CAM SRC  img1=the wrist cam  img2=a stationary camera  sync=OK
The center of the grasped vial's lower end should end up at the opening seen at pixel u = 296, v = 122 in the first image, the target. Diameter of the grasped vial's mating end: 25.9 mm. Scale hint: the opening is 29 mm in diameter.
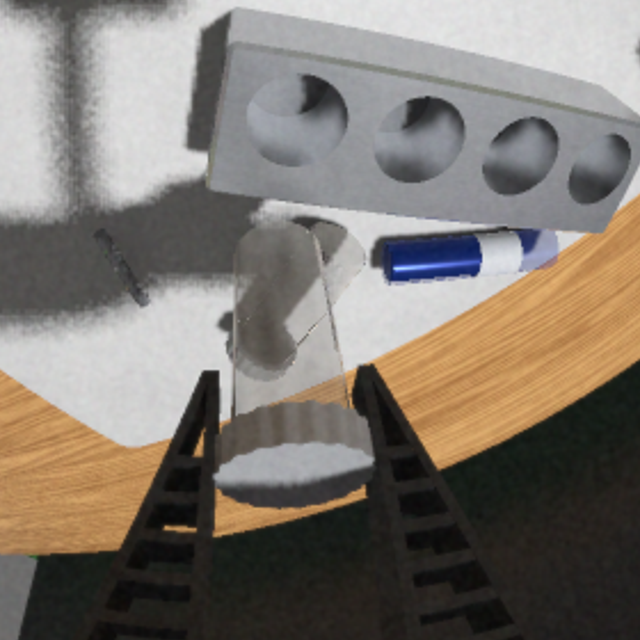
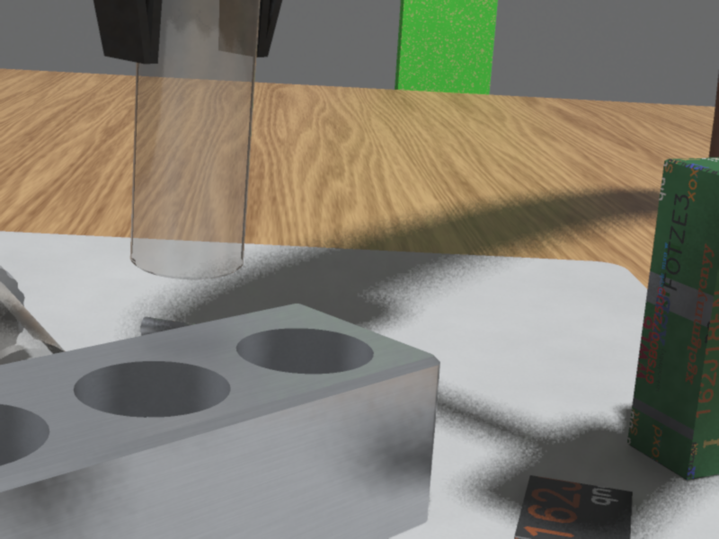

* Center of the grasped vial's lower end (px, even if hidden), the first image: (277, 253)
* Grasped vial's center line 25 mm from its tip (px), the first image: (282, 312)
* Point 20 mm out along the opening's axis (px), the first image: (304, 159)
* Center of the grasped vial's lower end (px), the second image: (186, 264)
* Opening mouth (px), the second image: (305, 349)
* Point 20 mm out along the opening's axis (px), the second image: (309, 258)
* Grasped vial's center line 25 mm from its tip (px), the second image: (192, 157)
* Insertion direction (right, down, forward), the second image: [-0.06, 0.96, 0.26]
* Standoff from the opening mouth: 9.9 mm
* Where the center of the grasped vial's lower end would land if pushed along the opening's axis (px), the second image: (186, 305)
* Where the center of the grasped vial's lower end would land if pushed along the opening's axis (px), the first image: (276, 232)
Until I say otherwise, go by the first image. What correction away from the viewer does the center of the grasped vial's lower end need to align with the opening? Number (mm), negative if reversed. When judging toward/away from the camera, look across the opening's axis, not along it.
-38.1
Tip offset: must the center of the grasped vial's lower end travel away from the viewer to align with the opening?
No
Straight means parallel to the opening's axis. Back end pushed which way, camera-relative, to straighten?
Away from the camera.
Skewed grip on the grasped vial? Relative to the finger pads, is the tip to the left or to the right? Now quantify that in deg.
0 deg
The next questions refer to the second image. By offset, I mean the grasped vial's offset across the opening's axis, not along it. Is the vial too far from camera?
Yes
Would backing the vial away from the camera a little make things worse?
Yes
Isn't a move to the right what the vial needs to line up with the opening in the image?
Yes
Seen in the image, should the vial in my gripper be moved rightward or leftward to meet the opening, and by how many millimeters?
Rightward, 26.6 mm
